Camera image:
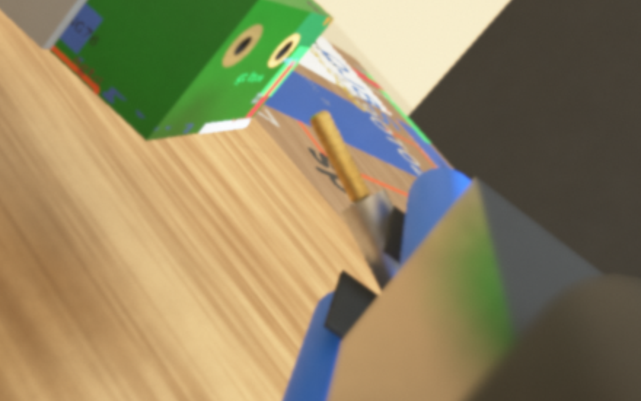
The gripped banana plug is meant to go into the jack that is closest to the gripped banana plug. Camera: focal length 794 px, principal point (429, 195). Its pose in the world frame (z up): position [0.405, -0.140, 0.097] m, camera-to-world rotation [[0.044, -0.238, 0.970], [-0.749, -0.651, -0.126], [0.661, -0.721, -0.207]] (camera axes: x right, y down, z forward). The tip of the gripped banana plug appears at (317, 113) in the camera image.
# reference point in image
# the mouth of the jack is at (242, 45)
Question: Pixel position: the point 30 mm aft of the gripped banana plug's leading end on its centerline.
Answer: (391, 257)
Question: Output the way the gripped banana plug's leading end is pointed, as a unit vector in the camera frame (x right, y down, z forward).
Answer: [-0.46, -0.89, -0.04]
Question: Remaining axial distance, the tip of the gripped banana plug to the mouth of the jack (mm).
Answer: 18.9 mm
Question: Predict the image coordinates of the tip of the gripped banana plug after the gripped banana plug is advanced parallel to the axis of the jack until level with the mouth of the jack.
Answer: (242, 44)
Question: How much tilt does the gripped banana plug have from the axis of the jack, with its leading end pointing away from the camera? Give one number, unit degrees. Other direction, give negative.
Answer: -4
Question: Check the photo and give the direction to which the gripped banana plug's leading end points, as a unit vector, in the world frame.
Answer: [0.15, 0.93, 0.35]
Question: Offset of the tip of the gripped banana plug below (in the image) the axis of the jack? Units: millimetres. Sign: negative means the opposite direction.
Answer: -0.2
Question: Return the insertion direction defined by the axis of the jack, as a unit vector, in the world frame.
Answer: [0.15, 0.99, 0.00]
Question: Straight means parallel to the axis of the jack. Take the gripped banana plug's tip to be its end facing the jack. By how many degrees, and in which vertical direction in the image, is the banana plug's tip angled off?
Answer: 20° up
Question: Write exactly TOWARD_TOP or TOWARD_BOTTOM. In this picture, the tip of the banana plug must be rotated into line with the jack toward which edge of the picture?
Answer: TOWARD_BOTTOM
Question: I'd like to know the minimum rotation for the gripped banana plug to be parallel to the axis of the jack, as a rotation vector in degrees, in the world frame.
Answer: [-20, 3, 1]
